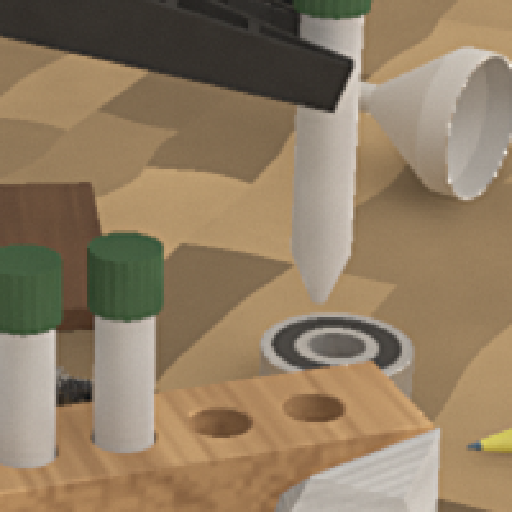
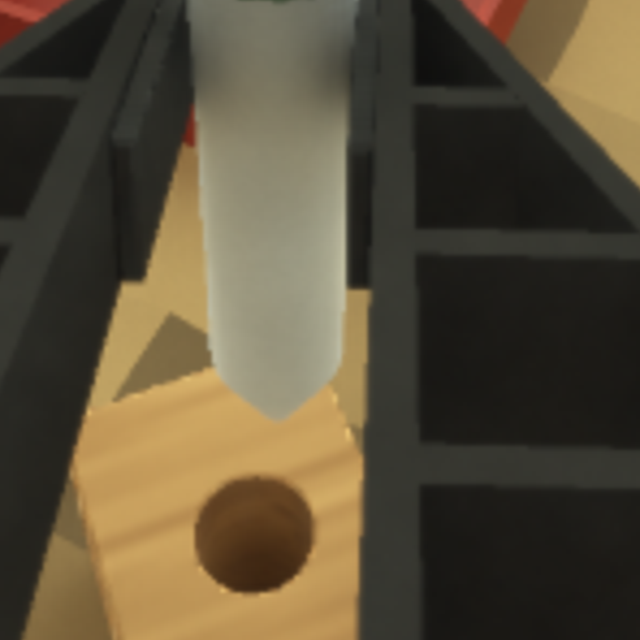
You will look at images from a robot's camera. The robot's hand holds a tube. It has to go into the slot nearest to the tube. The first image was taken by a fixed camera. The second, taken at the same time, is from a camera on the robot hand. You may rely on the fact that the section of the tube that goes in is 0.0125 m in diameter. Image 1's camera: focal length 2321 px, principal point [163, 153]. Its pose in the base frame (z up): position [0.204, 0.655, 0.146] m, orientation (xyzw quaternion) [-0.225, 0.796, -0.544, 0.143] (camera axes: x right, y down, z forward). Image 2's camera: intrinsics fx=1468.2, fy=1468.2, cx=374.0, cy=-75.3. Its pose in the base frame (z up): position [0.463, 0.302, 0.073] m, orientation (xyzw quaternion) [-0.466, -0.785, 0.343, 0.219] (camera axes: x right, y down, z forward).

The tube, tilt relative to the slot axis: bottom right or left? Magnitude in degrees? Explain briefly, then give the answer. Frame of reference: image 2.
Bottom at [277, 407]
50 mm back along its center line: [274, 64]
If it were straight, that would be at [264, 63]
The difference has a component of 10.1 px right
At about 13.14 px/mm, that's 10.1 / 13.14 = 0.8 mm
Its upper end leans asin(0.8 / 50) = 1° that way, so its bottom points left
Answer: Left, 1°
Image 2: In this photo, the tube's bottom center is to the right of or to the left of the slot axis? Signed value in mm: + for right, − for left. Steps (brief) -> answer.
Bottom at [277, 407], slot at [254, 531]
Gap along the axis ≈ 26.7 mm
Pushed straight in, it lands at [282, 533]
Its miss has a component of 28.6 px right
Scale that way ≈ 9.04 px/mm
Offset = 28.6 / 9.04 = 3.2 mm
Answer: 3.2
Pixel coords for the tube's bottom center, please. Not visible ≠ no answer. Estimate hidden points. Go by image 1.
[318, 300]
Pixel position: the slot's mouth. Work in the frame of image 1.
[313, 406]
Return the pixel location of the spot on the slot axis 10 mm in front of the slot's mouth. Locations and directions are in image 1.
[315, 365]
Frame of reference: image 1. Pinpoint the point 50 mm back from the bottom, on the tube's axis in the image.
[329, 75]
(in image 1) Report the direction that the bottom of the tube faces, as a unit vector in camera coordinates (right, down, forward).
[-0.02, 0.92, 0.38]
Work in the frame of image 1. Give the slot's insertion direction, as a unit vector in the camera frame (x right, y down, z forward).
[-0.02, 0.93, 0.37]
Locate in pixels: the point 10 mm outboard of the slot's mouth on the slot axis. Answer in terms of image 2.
[251, 488]
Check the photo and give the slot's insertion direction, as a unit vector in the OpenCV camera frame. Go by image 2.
[-0.02, 0.74, 0.67]
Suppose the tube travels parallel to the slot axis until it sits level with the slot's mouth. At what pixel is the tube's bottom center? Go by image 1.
[313, 413]
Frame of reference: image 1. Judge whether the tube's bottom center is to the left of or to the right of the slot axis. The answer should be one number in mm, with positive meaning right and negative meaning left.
0.0
